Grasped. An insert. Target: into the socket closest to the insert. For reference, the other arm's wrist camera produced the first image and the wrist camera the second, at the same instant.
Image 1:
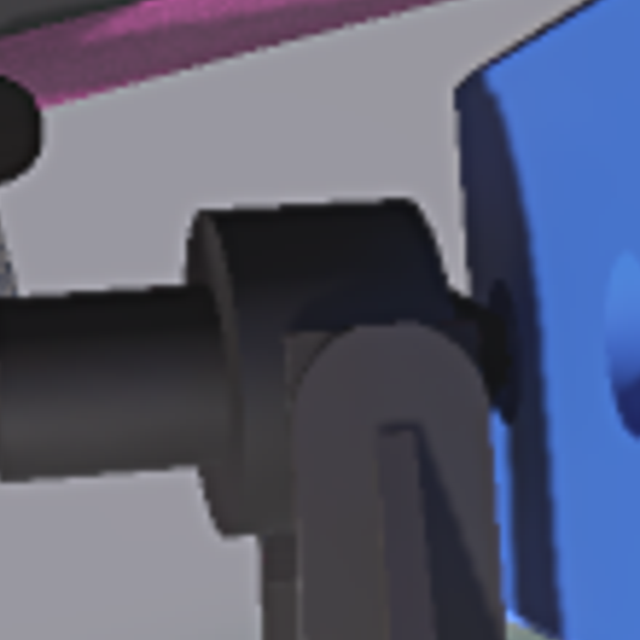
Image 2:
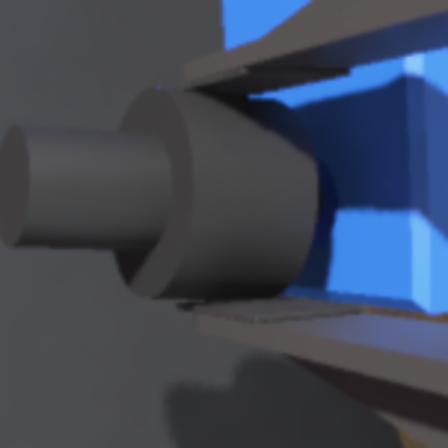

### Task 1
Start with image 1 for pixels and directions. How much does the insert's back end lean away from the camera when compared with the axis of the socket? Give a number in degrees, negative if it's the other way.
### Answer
-4

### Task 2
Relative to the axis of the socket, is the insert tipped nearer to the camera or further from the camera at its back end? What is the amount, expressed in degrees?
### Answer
Nearer, 4°

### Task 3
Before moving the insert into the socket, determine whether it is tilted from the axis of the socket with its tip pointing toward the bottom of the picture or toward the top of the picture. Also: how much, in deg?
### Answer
0°

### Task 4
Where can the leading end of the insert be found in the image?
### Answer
(498, 352)

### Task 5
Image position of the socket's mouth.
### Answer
(502, 352)

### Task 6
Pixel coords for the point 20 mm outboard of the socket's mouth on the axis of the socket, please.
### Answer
(266, 368)

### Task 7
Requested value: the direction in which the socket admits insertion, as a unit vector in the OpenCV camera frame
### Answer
[0.99, -0.07, 0.10]

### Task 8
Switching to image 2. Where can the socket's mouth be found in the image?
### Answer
(313, 202)

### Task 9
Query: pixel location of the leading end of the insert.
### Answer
(310, 202)

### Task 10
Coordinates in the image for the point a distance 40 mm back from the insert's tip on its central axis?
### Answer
(29, 186)

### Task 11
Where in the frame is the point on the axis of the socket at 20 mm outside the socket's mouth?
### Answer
(180, 205)

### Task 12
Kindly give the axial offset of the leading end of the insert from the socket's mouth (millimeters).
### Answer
0.4 mm

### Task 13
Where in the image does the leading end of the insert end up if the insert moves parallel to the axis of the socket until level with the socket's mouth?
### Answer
(313, 202)

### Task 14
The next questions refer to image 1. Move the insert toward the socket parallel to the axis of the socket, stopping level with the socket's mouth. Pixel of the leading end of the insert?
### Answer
(503, 352)

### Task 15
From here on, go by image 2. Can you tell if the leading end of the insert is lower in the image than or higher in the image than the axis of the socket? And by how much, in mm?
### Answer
0.0 mm
